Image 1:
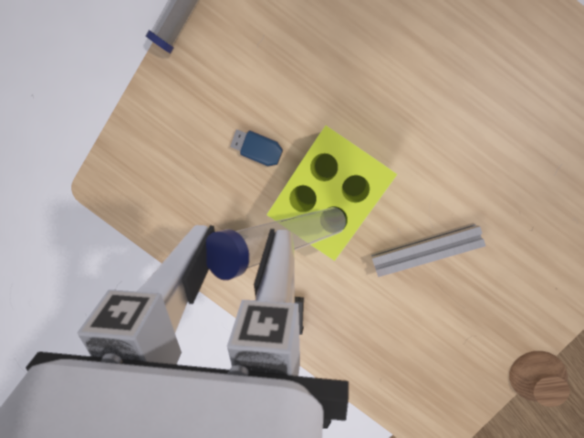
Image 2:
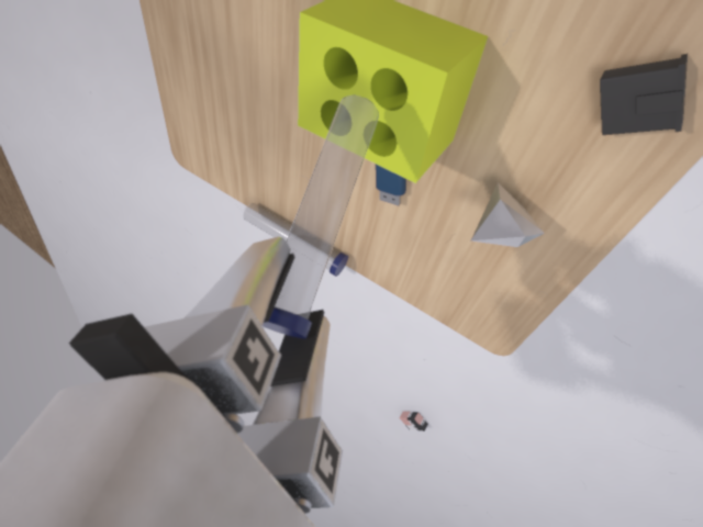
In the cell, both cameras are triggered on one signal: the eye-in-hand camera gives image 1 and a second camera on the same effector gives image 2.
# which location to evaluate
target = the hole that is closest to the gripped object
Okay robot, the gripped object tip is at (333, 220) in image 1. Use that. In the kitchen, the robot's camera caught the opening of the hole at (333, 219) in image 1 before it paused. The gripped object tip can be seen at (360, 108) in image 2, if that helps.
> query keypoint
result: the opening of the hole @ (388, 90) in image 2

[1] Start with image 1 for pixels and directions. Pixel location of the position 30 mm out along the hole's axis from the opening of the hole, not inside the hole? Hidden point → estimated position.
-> (332, 228)
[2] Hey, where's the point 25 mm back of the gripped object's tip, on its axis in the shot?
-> (312, 227)
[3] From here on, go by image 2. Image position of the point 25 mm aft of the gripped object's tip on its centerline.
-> (340, 160)
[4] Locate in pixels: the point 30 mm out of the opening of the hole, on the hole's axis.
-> (351, 120)
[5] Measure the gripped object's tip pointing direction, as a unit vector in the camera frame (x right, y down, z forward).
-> [0.29, -0.91, 0.31]
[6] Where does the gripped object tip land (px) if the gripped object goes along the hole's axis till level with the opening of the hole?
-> (383, 90)
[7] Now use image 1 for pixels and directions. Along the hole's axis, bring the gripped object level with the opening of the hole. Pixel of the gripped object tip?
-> (334, 215)
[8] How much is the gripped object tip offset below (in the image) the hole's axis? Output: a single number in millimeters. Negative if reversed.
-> -2.8
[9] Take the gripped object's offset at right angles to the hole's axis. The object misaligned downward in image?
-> No
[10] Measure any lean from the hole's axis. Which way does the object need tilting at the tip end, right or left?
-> Left
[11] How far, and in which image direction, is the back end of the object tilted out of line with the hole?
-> 26.6° to the left
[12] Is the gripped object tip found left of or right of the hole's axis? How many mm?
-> 0.4 mm right
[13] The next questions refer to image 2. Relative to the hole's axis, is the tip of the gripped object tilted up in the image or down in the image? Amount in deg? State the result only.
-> 25.1° up
